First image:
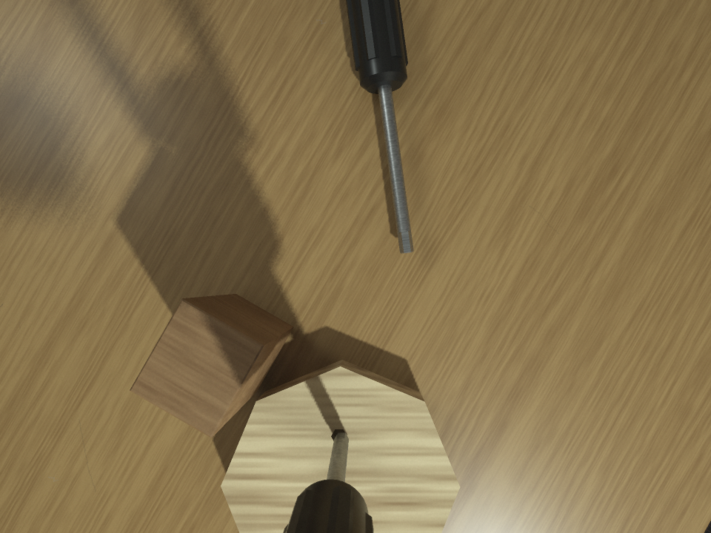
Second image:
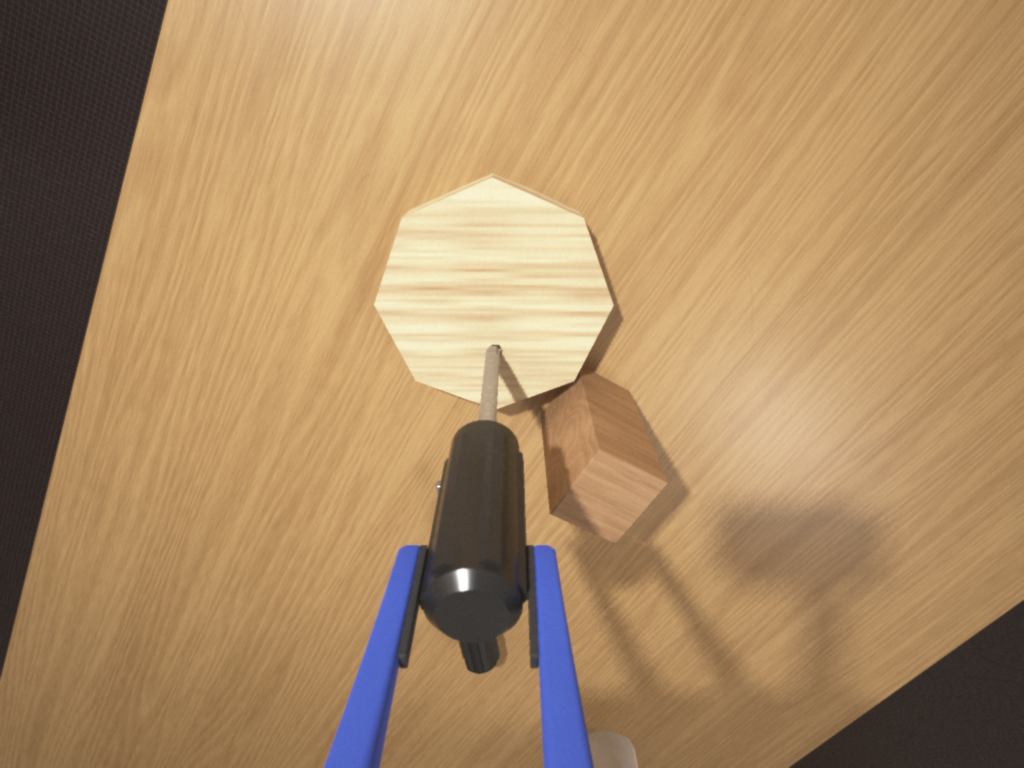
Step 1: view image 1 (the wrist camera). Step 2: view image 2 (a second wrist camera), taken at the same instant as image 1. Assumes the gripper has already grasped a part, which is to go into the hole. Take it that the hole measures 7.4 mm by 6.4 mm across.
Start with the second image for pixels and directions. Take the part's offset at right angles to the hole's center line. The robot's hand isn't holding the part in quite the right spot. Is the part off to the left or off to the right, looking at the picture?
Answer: It's off to the left.
